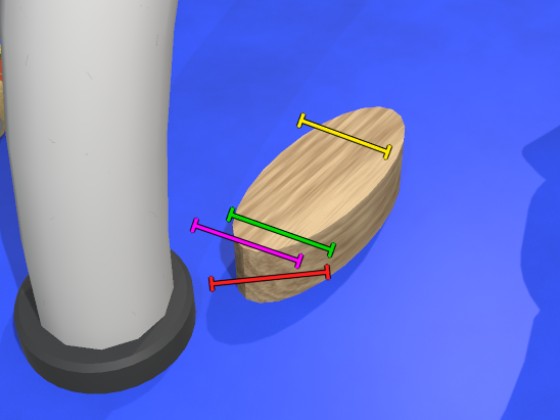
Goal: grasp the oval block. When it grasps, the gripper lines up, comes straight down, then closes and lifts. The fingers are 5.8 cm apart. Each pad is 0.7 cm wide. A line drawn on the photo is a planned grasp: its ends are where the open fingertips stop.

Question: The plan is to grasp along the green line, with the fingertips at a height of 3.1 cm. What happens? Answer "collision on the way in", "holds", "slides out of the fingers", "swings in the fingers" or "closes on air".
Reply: holds
